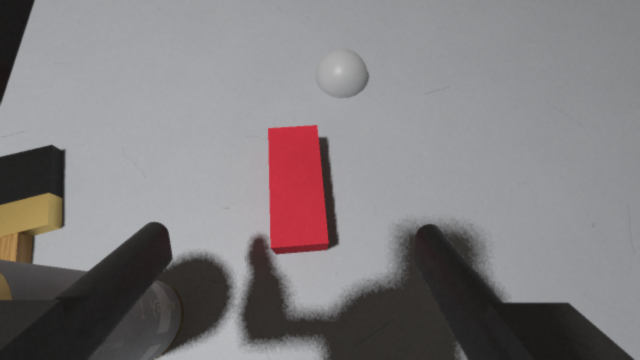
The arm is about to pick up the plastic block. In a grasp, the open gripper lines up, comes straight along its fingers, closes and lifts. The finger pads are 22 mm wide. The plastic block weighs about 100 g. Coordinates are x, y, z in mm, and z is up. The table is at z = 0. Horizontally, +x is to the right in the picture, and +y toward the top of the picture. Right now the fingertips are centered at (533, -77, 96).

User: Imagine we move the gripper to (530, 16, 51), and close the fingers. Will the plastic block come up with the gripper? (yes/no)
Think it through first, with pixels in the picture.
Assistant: Open fingertips: (220, 124) and (374, 126)
Their height above the table: 51 mm
Way in: clear.
Between the pads: nothing. They close 18 mm short of it.
Answer: no
